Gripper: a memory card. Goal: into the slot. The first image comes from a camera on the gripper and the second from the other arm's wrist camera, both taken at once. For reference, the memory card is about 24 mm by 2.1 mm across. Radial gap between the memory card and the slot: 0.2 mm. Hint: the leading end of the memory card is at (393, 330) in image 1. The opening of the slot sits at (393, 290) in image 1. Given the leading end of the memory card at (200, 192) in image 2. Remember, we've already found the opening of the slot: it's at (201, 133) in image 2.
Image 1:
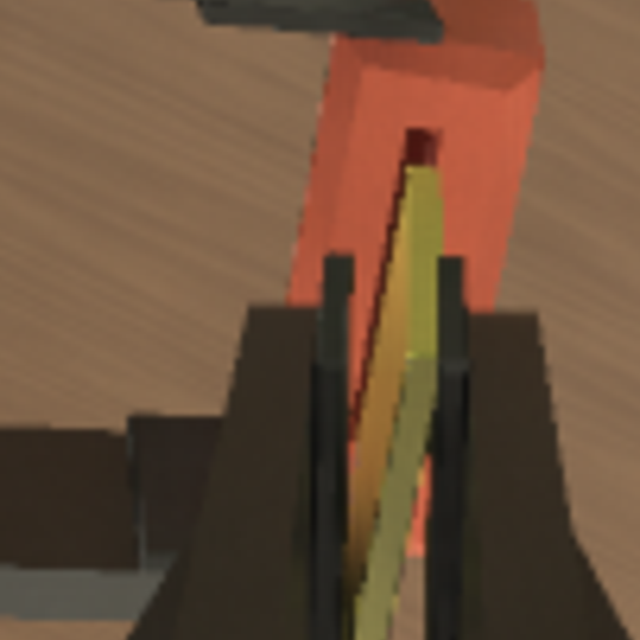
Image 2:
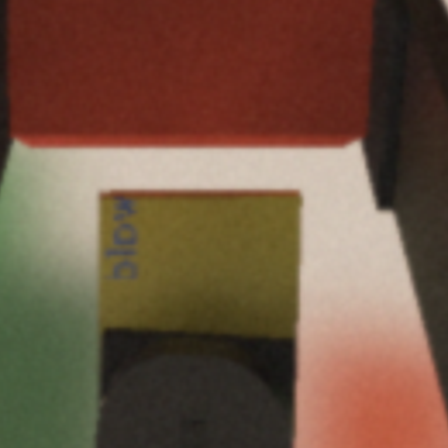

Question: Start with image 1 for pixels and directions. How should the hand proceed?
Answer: It's lined up and straight, so slide it straight in.
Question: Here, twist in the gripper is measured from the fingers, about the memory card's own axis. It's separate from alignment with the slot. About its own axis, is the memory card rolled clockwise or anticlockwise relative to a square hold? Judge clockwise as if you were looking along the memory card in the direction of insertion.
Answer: clockwise
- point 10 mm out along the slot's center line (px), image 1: (391, 345)
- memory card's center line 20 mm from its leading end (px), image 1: (389, 459)
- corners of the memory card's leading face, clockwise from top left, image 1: (410, 163), (441, 168), (377, 490), (347, 485)
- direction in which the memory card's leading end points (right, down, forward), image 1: [-0.01, -0.30, 0.95]
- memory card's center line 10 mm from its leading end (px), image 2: (198, 272)
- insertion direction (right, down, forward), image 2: [0.02, -0.98, -0.18]
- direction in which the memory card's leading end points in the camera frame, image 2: [0.01, -0.98, -0.18]
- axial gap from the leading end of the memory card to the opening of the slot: 0.007 m
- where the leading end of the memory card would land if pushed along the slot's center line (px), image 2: (200, 132)
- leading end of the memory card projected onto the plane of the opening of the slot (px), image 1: (394, 291)
